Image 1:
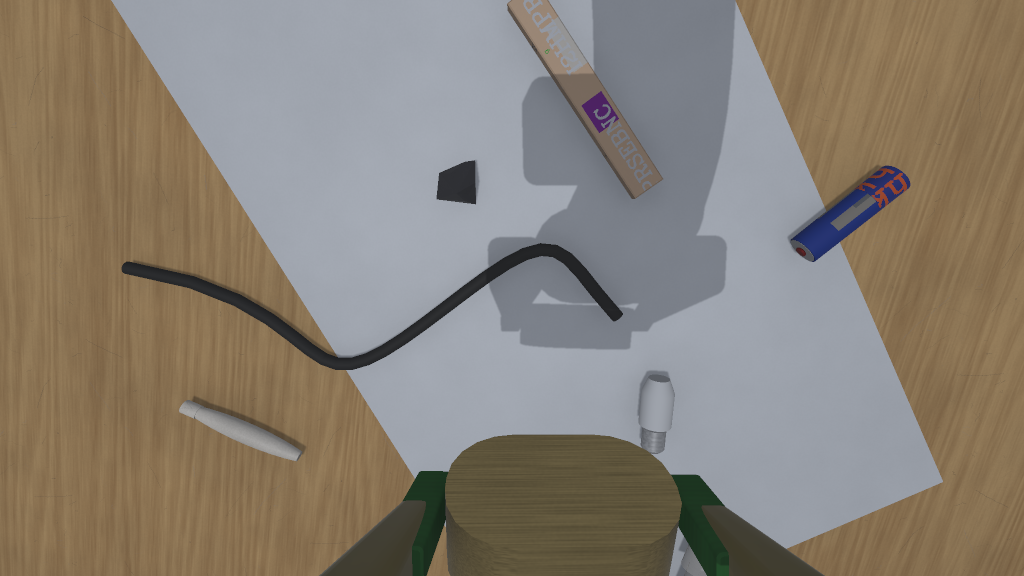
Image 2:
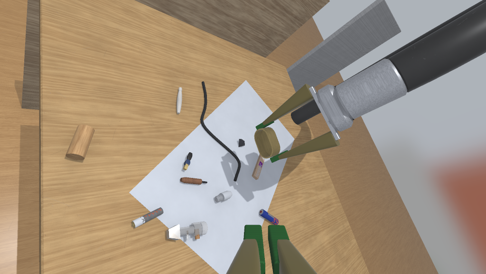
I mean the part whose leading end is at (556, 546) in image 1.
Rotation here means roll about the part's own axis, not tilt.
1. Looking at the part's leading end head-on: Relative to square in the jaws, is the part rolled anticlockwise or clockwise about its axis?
Clockwise

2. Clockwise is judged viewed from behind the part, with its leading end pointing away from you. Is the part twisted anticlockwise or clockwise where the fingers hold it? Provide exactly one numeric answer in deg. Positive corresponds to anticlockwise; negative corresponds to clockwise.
4
